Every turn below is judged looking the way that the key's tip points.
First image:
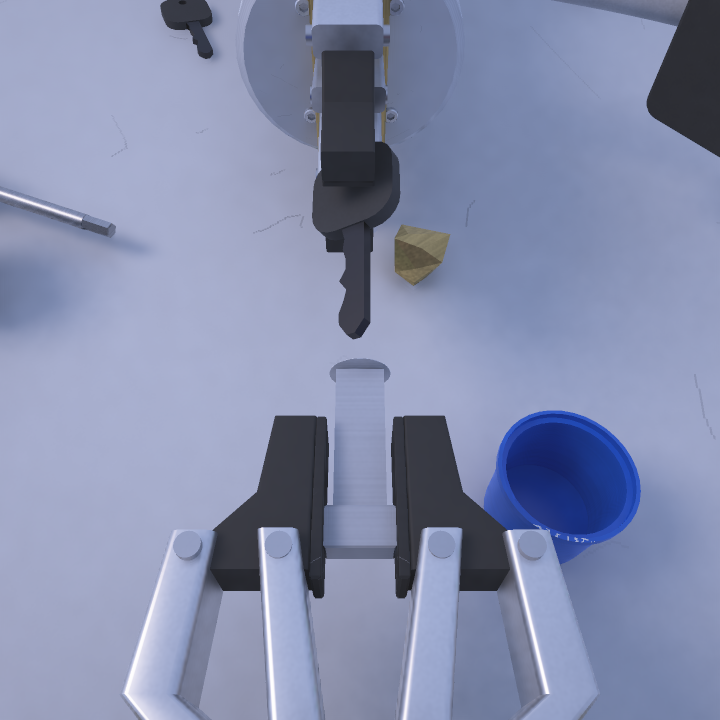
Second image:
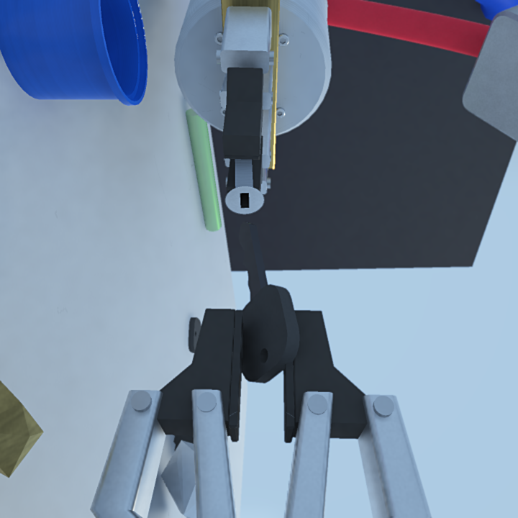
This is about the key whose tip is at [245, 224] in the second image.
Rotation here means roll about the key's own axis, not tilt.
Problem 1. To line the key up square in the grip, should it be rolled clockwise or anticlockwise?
anticlockwise
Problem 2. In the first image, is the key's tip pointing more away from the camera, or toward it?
toward
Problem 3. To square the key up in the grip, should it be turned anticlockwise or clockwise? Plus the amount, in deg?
anticlockwise, 31 deg
